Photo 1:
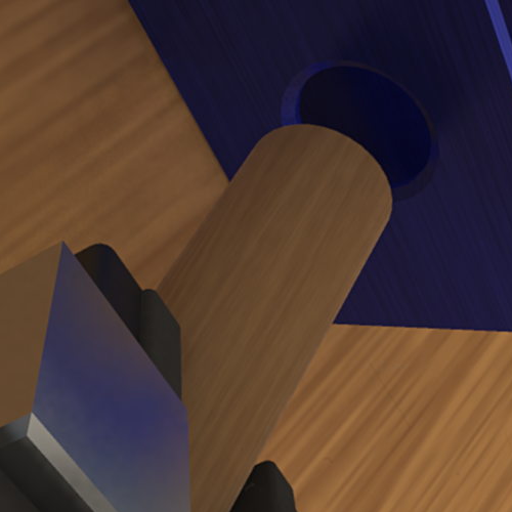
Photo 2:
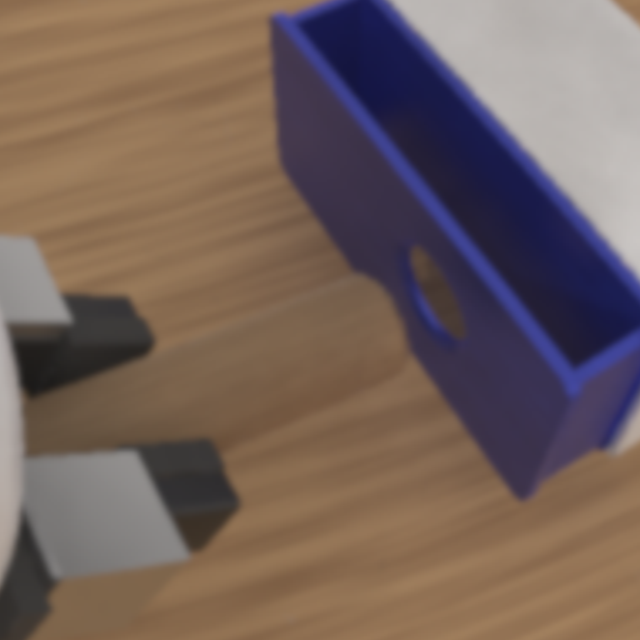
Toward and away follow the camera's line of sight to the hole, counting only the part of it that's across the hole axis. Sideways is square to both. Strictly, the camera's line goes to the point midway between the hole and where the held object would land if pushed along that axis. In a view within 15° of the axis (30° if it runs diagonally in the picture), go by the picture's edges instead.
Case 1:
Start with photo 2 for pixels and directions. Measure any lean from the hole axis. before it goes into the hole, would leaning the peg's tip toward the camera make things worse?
no
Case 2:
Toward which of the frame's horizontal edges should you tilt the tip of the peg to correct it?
Toward the top edge
